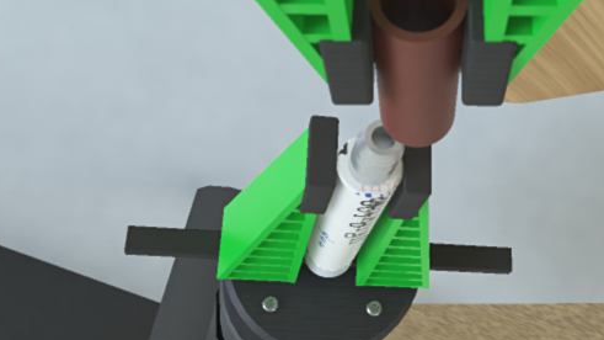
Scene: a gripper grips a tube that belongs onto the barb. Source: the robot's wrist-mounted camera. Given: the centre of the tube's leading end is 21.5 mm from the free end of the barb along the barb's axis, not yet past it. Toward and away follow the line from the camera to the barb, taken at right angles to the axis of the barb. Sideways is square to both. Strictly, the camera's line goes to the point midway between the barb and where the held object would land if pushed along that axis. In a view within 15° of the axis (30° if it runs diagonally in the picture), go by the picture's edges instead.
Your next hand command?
Swing the tube's rear end 11° right and 5° away from the camera, pivoting on its leading end. Shift the tube 3.7 mm left and 1.5 mm away from the camera. Then slide it straight on.
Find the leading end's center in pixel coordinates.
(417, 112)
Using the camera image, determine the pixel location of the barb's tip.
(383, 137)
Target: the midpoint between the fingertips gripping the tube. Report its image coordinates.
(417, 57)
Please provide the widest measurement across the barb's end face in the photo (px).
39 px
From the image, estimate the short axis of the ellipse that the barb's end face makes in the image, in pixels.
36 px
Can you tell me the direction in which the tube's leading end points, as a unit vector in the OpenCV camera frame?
[0.00, 0.41, 0.91]
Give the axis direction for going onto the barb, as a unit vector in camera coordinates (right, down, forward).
[-0.21, 0.41, 0.89]
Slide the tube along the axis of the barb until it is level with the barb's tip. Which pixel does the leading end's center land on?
(396, 151)
